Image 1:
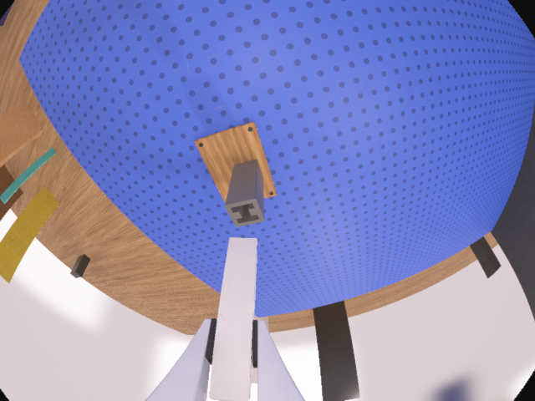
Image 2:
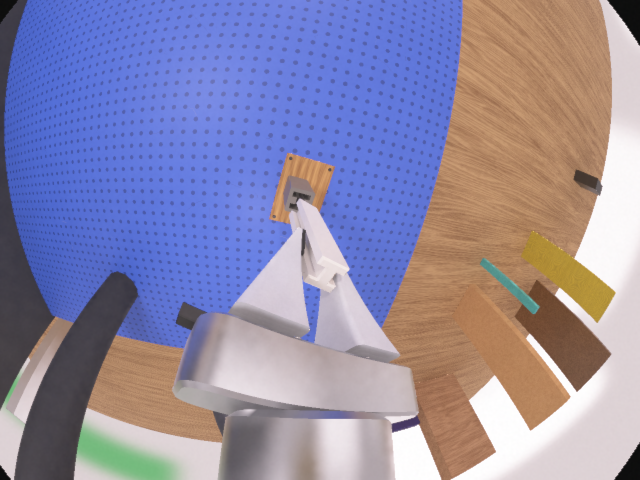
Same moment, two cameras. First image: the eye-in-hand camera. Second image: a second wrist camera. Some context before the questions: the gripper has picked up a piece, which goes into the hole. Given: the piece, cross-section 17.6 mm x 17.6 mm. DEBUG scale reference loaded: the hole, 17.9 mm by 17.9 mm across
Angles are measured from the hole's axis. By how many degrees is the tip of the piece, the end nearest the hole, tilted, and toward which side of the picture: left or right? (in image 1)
2° to the right
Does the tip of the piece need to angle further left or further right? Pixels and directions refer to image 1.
Further left
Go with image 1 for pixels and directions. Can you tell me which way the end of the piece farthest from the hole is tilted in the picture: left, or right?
Left
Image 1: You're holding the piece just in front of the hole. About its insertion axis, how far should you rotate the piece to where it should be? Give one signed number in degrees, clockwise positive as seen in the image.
-16°
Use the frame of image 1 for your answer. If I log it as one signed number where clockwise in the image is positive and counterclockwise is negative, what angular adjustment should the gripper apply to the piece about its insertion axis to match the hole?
-16°
